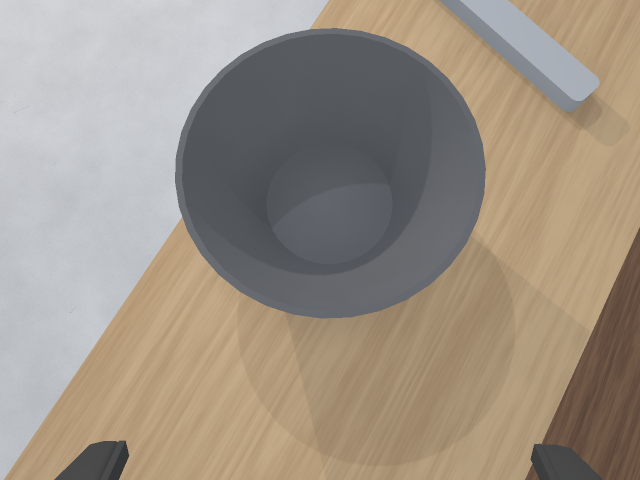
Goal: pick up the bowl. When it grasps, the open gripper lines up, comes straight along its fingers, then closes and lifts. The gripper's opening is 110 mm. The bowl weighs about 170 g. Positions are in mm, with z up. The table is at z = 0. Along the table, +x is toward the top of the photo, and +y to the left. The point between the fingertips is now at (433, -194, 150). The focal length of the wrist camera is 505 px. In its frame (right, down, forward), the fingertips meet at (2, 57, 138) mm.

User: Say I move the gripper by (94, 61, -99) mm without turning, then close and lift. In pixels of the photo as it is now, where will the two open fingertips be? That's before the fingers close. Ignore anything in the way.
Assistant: (102, 220) and (316, 220)

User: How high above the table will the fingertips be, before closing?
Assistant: 50 mm

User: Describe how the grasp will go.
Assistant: It swings in the fingers, since they grip too far from its center of mass.

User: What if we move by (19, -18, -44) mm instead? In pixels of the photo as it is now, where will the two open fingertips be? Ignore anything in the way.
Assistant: (228, 374) and (529, 376)

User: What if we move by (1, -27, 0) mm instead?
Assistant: (228, 442) and (633, 446)

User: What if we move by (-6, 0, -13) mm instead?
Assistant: (142, 463) and (517, 466)
